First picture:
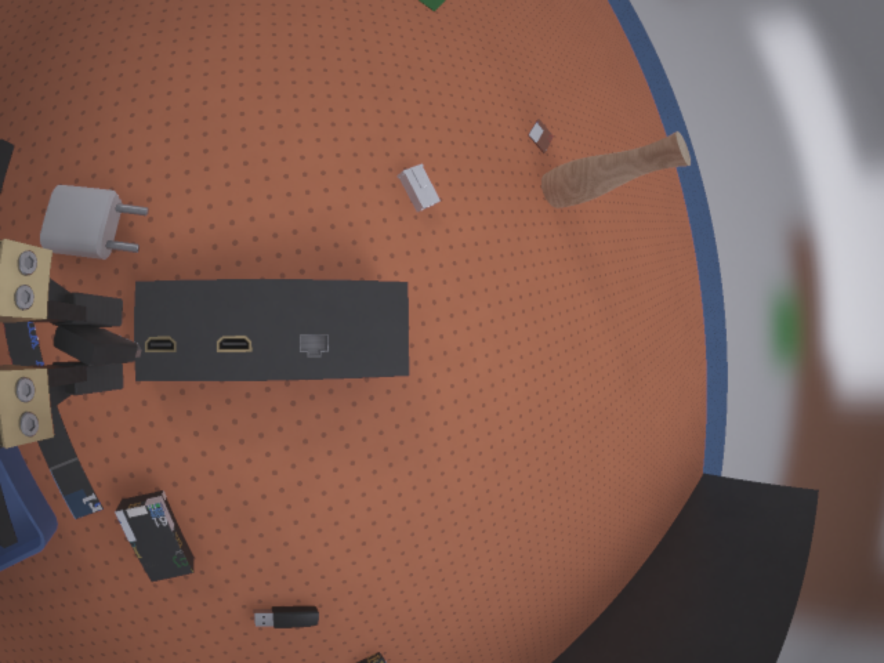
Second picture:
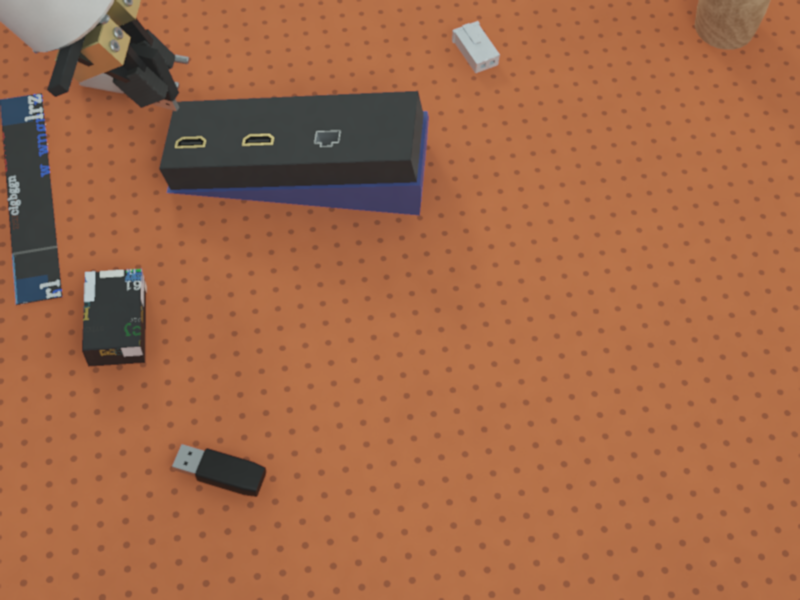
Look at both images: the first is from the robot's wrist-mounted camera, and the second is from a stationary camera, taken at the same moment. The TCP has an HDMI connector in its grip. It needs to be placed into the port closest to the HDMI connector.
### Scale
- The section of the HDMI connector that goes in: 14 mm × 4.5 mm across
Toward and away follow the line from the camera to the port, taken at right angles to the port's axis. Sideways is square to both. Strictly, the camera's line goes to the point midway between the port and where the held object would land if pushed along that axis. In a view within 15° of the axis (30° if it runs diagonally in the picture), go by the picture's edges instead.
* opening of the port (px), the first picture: [160, 344]
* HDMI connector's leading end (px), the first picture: [127, 344]
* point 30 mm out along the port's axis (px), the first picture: [132, 346]
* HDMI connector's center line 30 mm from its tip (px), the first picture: [88, 345]
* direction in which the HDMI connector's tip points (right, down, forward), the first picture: [-0.38, 0.03, 0.92]
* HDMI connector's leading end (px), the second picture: [167, 105]
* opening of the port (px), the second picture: [190, 142]
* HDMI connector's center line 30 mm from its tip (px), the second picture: [148, 64]
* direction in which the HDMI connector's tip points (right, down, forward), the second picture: [0.16, 0.53, 0.83]
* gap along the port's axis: 29.6 mm
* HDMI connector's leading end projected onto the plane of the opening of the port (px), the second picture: [185, 141]
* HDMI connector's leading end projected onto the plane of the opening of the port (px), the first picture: [154, 343]

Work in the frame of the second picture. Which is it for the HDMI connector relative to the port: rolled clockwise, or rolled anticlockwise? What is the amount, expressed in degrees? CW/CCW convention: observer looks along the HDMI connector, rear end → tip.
clockwise, 20°

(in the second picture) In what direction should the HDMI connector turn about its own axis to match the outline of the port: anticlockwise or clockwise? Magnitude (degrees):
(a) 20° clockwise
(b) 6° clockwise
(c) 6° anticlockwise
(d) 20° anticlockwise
d

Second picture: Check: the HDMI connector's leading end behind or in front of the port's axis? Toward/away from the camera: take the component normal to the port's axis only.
behind
